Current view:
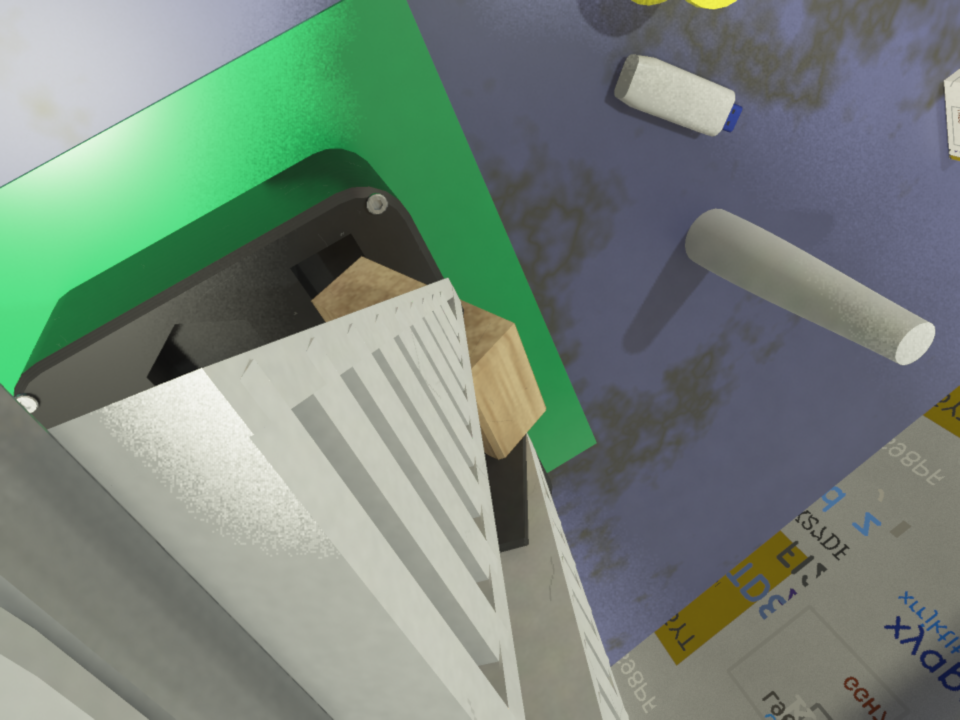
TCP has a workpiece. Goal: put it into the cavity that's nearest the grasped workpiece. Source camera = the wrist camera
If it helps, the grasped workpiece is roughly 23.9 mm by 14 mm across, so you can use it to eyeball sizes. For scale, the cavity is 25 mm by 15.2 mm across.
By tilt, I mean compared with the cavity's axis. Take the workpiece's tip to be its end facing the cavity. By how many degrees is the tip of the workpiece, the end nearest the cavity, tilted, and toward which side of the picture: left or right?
24.5° to the left

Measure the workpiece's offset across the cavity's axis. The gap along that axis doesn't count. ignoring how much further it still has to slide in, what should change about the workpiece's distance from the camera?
make it closer
